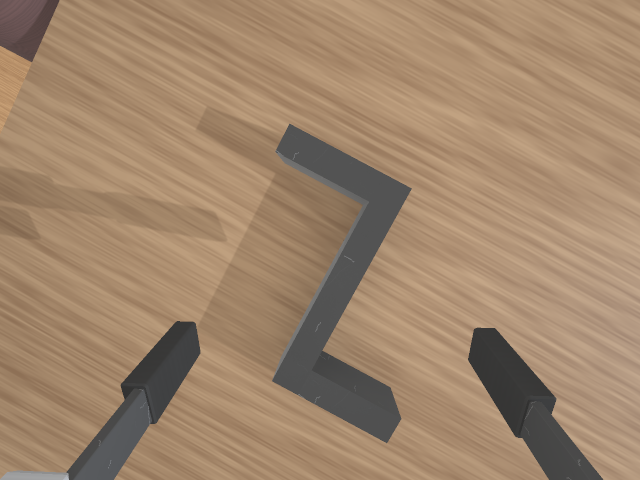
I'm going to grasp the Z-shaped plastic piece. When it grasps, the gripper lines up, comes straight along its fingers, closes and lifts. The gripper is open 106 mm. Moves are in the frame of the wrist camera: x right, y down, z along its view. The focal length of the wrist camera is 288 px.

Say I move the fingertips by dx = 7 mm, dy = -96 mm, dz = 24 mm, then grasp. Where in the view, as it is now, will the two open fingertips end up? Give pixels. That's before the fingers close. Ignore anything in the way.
(234, 122) and (459, 120)

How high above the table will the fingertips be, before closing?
40 mm

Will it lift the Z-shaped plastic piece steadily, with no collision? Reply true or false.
false

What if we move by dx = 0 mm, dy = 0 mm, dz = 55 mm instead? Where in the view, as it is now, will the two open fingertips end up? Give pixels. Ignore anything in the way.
(238, 306) and (420, 309)

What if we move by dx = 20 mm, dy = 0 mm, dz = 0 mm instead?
(248, 337) and (521, 344)

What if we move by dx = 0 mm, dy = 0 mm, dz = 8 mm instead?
(206, 331) and (459, 337)

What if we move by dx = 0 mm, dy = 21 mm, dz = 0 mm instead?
(198, 390) and (470, 399)
